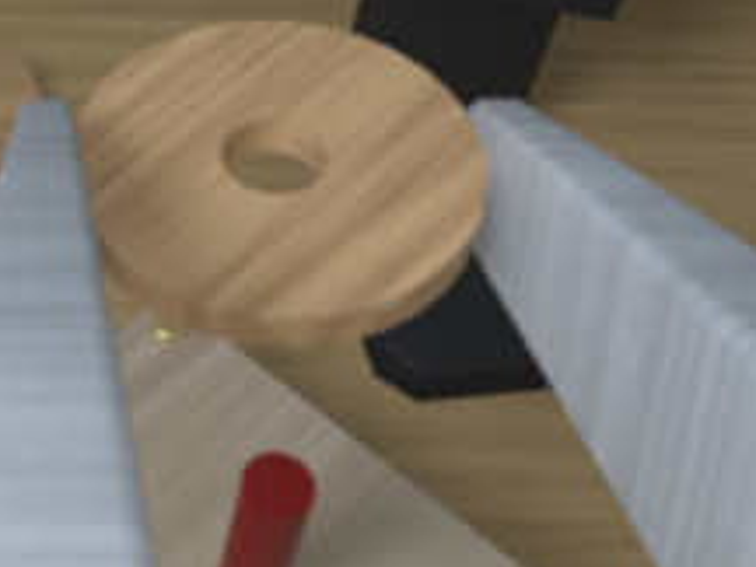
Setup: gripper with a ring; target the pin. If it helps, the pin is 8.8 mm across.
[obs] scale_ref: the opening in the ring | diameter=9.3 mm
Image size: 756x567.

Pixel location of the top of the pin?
[278, 484]

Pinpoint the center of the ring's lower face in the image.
[271, 188]

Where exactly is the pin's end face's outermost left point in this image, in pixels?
[241, 473]

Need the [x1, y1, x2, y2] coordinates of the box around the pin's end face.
[240, 451, 316, 518]

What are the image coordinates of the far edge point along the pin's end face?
[286, 453]

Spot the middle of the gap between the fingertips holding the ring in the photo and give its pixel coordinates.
[264, 158]

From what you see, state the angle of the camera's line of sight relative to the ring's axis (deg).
43

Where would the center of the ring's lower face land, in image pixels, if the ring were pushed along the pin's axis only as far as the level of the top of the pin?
[206, 484]

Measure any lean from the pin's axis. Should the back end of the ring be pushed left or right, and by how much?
Right, 5°

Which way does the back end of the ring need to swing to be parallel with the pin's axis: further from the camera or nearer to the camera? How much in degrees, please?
1° nearer

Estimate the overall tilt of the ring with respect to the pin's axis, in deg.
5
